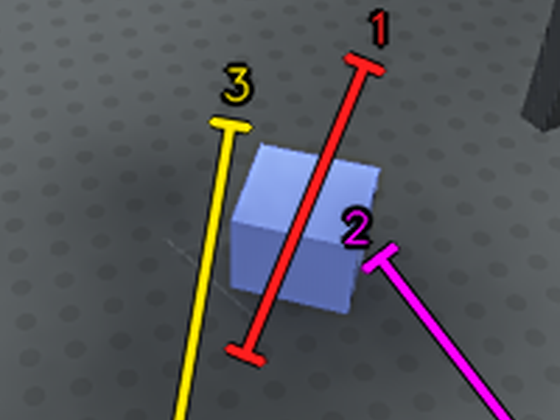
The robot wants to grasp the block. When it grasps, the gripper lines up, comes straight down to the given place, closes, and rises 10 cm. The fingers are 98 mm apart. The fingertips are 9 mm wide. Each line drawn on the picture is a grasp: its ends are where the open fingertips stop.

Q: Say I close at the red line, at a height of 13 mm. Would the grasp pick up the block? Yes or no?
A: Yes
